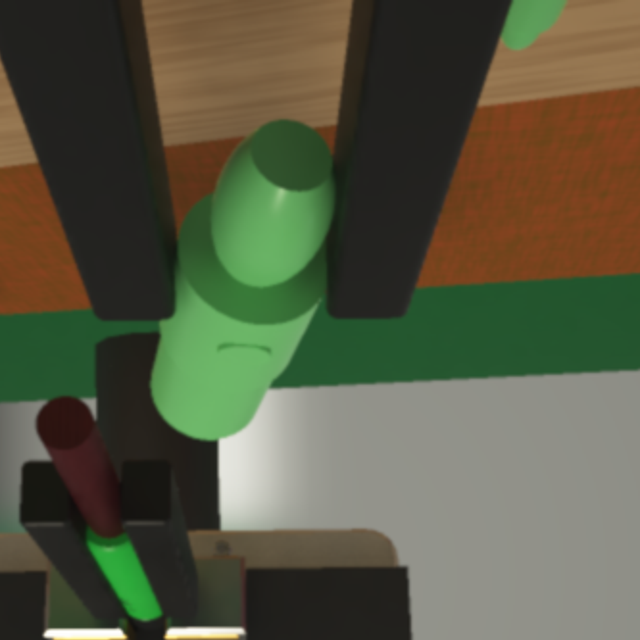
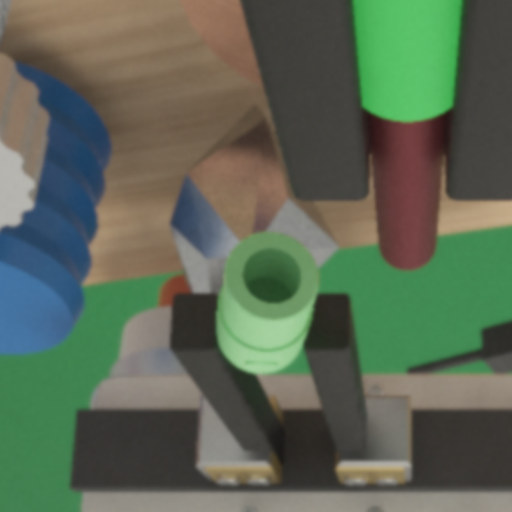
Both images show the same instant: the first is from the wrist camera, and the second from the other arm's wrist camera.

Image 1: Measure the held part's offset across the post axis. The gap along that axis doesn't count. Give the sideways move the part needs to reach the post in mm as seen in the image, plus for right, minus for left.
-19 mm
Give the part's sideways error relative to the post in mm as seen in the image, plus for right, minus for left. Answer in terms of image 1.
+19 mm
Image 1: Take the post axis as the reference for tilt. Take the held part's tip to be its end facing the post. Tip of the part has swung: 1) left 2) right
1
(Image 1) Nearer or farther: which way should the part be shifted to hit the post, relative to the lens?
Farther
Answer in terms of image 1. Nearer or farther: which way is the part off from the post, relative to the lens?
Nearer
